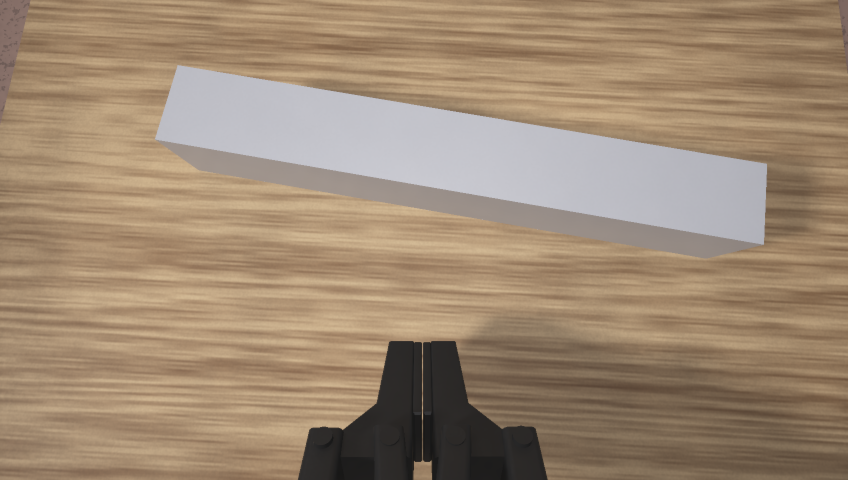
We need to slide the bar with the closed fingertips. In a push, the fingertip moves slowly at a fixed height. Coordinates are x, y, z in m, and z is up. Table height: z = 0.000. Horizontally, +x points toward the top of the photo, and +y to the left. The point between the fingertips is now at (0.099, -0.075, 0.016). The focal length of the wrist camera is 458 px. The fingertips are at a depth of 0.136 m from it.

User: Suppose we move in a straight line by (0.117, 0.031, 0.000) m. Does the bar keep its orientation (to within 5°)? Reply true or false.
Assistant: false

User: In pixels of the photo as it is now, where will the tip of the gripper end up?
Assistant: (332, 14)

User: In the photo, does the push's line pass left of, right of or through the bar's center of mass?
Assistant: Left of it

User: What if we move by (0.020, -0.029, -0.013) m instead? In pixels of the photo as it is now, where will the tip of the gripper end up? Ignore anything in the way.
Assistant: (509, 301)
